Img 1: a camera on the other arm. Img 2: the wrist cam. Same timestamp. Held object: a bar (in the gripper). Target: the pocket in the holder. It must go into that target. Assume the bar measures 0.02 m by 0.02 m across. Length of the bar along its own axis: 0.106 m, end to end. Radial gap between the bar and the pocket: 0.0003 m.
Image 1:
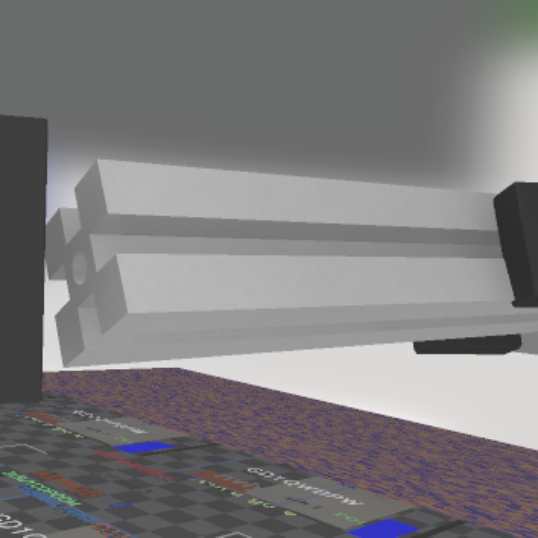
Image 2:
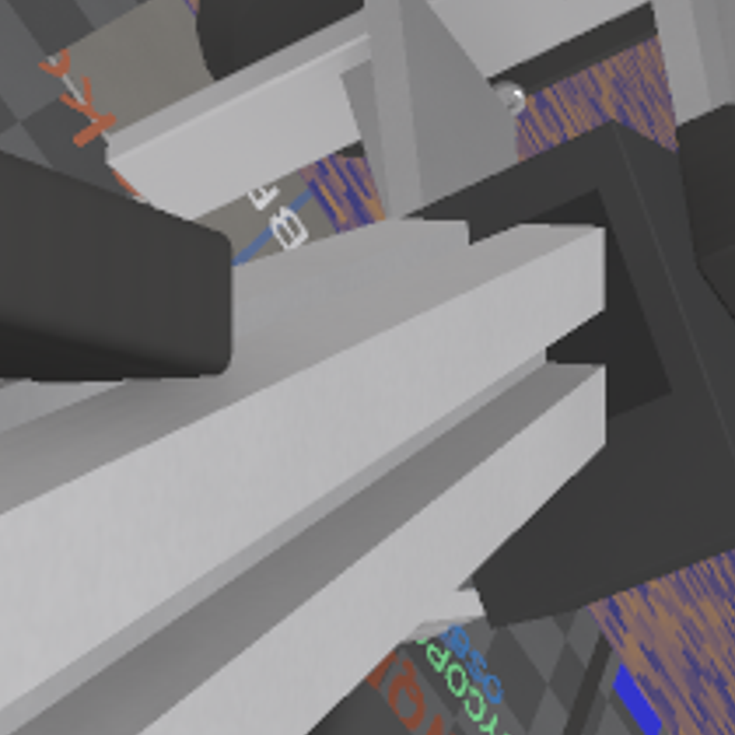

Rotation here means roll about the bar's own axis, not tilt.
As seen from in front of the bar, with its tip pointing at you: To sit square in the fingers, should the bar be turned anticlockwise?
no
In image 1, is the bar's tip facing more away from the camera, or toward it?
toward
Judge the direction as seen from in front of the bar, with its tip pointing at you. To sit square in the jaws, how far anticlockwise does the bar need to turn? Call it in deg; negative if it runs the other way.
-4
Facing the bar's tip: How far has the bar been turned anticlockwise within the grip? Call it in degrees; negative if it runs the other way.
+4
